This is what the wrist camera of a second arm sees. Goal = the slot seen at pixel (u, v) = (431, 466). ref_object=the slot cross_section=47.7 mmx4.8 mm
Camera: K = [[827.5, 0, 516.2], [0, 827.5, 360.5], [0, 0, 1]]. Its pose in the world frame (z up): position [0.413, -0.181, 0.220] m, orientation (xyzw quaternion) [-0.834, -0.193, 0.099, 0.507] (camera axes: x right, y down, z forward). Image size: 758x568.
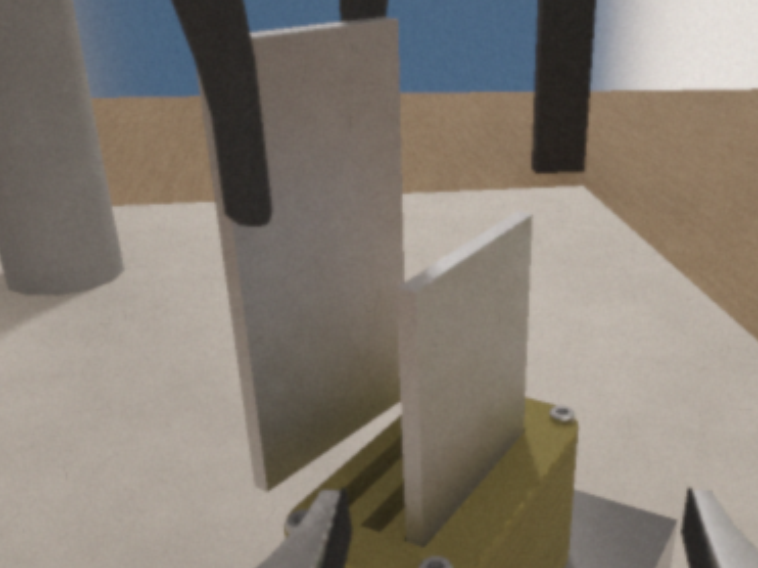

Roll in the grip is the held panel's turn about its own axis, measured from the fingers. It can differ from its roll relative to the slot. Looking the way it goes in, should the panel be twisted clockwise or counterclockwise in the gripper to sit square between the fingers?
It should be twisted counterclockwise in the gripper.

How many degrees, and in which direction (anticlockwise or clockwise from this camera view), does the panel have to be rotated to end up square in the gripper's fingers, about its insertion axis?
15°, anticlockwise

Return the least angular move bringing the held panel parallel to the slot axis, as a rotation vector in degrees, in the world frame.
[-1, -1, 0]

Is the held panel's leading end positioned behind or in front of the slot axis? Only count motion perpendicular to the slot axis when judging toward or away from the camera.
behind

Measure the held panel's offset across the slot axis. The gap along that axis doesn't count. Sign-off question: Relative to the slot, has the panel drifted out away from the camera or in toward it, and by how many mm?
Out away from the camera, 13.2 mm

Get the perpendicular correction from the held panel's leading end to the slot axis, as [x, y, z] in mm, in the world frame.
[24.1, 0.7, 0.0]

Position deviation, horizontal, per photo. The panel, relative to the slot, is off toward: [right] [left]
Left

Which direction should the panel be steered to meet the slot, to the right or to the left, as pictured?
It should be steered to the right.

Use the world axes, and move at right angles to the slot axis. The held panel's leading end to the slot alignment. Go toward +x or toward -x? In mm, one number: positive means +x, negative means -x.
24.1

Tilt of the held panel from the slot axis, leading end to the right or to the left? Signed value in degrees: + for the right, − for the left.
0

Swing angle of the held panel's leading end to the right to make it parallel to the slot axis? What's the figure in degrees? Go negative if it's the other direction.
0

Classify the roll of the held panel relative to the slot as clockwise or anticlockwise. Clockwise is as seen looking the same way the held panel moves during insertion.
clockwise

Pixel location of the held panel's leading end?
[338, 438]

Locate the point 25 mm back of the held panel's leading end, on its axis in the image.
[330, 341]

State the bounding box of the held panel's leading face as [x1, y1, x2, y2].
[254, 392, 407, 493]

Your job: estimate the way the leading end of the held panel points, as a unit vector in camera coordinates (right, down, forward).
[-0.04, 0.87, 0.48]

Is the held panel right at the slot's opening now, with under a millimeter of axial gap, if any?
yes

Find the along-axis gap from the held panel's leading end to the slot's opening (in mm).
0.4 mm

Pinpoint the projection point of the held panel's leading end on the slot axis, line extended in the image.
[431, 464]

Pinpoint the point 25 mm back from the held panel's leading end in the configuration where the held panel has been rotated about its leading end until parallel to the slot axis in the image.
[329, 340]

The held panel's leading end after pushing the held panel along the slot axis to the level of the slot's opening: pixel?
[338, 439]
